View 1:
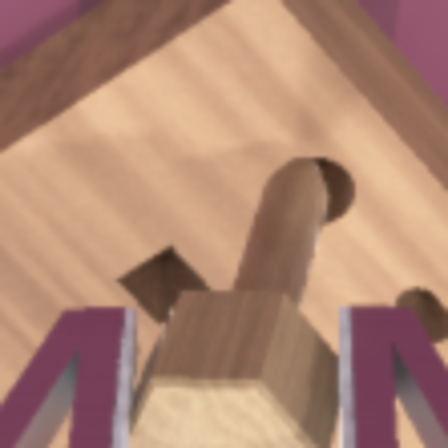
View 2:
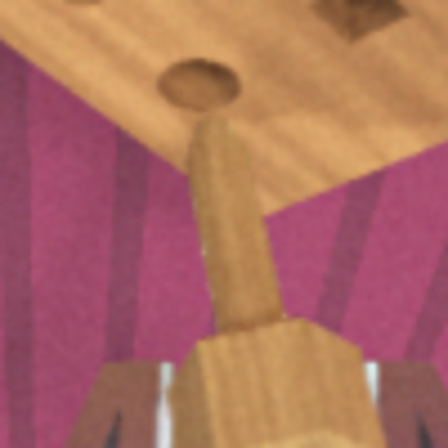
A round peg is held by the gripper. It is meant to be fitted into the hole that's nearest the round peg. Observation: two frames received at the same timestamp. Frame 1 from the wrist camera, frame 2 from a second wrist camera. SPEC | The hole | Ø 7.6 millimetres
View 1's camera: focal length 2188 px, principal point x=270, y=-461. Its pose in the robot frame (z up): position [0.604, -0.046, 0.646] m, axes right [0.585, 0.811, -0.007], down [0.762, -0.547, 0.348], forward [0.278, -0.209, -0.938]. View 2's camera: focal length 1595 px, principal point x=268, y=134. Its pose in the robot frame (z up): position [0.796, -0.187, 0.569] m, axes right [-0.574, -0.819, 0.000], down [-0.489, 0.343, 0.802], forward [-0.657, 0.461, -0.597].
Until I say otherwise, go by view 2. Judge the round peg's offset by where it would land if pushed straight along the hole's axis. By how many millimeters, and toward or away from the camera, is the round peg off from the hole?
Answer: 4 mm away from the camera.

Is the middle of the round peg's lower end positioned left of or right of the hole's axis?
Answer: Right

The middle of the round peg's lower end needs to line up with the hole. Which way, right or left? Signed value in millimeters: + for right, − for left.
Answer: -1

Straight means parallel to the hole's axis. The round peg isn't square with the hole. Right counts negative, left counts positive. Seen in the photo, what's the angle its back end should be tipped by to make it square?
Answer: 11°

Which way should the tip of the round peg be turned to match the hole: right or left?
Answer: Right
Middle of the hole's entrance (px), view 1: x=313, y=191
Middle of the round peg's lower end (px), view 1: x=302, y=171
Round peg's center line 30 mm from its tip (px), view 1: x=233, y=408
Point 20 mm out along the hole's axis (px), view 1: x=316, y=343
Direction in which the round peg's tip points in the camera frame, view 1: [0.19, -0.34, 0.92]
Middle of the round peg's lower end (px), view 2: x=210, y=127
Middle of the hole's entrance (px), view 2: x=199, y=85
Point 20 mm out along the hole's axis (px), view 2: x=192, y=275
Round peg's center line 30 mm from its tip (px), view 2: x=272, y=422
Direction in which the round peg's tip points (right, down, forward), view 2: [-0.19, -0.79, 0.59]
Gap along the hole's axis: 2 mm
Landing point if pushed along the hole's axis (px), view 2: x=211, y=110
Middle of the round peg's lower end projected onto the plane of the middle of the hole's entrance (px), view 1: x=302, y=158
